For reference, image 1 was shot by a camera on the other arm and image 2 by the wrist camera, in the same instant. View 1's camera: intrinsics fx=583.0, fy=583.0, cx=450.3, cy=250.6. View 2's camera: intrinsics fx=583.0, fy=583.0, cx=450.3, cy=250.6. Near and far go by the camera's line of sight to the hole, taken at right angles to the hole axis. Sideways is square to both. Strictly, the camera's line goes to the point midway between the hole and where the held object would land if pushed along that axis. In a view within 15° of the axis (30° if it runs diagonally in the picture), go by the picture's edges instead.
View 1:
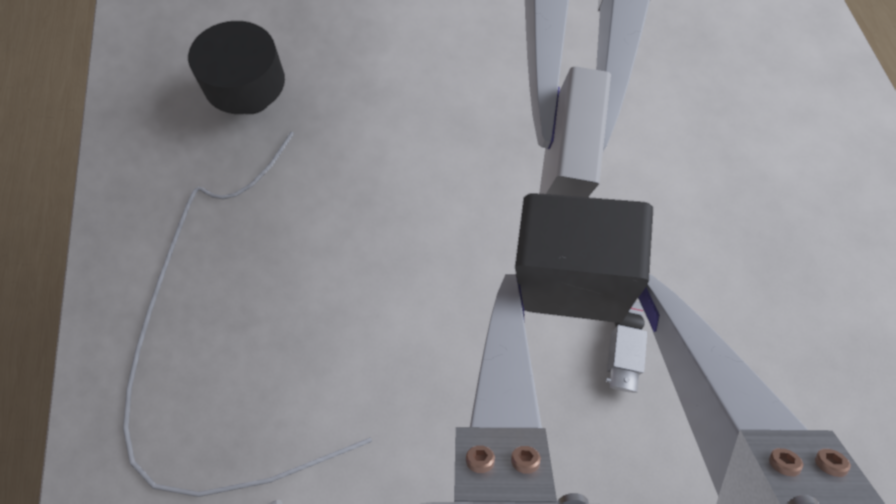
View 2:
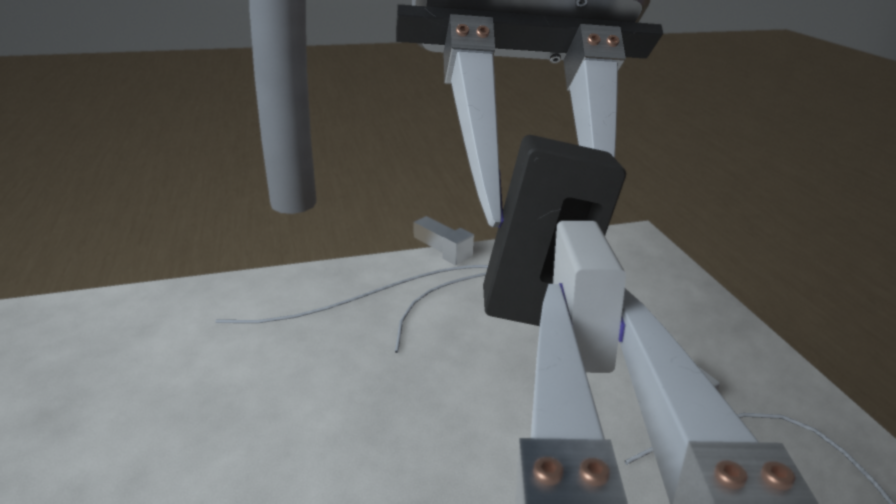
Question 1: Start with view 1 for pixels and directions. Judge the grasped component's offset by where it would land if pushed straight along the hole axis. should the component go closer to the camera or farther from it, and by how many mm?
closer to the camera, 2.8 mm

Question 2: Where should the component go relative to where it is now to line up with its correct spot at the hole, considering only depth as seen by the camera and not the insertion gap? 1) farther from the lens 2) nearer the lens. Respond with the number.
2

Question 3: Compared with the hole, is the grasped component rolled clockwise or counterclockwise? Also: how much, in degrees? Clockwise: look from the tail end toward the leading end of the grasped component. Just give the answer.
Counterclockwise, 13°

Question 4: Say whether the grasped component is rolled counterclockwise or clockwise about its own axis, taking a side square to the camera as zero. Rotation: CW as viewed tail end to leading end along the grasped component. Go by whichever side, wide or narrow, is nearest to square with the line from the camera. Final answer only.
Counterclockwise
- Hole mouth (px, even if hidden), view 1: [562, 230]
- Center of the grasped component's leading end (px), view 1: [565, 196]
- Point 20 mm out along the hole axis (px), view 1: [568, 170]
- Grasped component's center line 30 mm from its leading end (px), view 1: [576, 112]
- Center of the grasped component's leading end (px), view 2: [574, 266]
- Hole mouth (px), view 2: [570, 244]
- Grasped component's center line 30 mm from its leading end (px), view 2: [591, 311]
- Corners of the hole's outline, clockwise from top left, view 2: [564, 196], [604, 204], [575, 289], [538, 281]
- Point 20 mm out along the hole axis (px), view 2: [580, 269]
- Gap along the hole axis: 12.3 mm
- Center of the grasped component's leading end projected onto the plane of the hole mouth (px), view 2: [568, 251]
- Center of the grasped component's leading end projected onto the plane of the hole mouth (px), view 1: [562, 233]

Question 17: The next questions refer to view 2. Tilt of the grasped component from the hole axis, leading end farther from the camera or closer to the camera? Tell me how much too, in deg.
Farther, 1°
